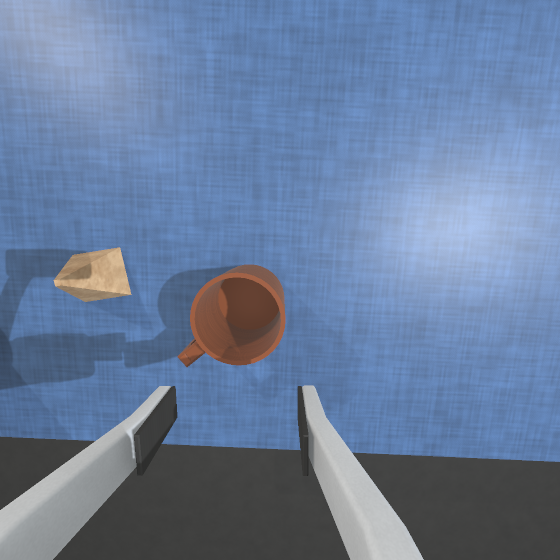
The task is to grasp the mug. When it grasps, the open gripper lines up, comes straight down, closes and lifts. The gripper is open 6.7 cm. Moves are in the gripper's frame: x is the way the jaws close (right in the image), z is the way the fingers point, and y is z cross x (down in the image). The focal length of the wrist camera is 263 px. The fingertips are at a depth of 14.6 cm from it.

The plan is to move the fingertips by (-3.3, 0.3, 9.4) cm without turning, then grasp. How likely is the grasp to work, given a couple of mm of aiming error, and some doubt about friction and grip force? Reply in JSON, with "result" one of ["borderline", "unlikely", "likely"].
{"result": "unlikely"}

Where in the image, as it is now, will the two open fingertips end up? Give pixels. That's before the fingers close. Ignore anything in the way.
(181, 343) and (255, 343)

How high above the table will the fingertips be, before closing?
3.9 cm

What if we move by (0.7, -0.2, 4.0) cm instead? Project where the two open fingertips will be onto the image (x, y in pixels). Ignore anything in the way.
(209, 365) and (304, 365)

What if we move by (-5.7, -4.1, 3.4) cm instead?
(108, 313) and (209, 313)
